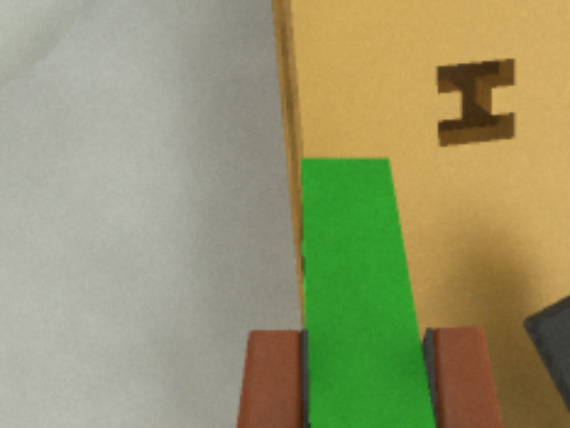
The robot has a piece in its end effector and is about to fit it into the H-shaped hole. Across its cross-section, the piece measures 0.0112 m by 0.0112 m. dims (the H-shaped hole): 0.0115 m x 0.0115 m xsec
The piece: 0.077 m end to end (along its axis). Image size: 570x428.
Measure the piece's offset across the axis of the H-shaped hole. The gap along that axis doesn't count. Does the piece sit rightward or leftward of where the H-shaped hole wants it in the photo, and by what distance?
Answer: Leftward, 22.5 mm
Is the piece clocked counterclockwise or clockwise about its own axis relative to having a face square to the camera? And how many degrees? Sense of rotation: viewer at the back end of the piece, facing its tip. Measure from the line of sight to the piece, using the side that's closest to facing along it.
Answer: 6 degrees clockwise
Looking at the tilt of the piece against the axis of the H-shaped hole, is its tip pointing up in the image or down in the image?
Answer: up
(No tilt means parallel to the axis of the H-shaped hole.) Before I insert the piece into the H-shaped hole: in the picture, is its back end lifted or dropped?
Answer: Dropped
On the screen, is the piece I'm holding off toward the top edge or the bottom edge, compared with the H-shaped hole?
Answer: bottom
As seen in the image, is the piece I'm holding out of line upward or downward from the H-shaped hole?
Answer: downward
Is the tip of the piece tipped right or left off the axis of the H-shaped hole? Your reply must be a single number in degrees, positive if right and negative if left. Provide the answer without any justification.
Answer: 8
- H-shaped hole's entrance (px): [476, 103]
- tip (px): [344, 197]
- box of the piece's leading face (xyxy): [301, 157, 388, 235]
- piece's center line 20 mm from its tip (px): [352, 279]
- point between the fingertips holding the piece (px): [362, 356]
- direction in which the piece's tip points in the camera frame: [-0.06, -0.63, 0.77]
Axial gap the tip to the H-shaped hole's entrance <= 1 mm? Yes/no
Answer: no
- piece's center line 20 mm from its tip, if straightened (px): [375, 250]
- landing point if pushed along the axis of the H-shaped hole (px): [323, 160]
